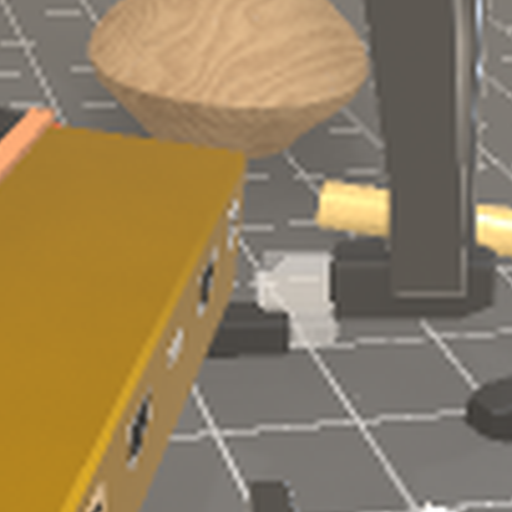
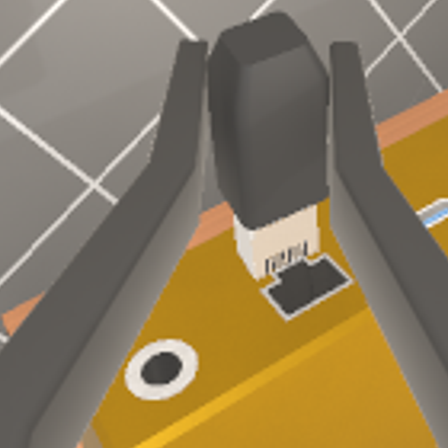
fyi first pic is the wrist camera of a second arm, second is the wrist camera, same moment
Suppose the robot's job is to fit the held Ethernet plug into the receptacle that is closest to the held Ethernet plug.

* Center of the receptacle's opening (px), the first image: (206, 281)
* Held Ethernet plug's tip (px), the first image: (261, 279)
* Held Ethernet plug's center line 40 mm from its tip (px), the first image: (463, 277)
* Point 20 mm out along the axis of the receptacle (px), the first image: (304, 297)
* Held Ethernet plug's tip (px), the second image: (277, 251)
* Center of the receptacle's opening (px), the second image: (307, 286)
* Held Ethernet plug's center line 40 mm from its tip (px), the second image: (265, 69)
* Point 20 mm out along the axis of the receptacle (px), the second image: (291, 194)
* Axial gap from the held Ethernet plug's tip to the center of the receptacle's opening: 10 mm
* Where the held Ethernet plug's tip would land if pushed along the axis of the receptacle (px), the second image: (286, 298)
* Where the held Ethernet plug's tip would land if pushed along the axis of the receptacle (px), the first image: (210, 271)

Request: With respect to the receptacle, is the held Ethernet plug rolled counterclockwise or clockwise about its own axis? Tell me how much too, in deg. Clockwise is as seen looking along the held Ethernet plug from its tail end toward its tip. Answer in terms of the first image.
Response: Clockwise, 4°

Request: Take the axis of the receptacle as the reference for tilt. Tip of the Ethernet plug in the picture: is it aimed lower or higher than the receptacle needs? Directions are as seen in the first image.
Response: lower

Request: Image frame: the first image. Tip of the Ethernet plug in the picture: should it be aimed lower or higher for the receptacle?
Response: higher

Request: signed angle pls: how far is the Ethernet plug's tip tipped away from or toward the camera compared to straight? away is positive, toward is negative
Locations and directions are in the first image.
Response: +5°

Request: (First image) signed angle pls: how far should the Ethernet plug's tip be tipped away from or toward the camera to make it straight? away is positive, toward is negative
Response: -5°

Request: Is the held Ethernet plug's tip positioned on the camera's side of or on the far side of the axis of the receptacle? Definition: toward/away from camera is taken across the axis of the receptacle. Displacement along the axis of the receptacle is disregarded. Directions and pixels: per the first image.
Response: Far side
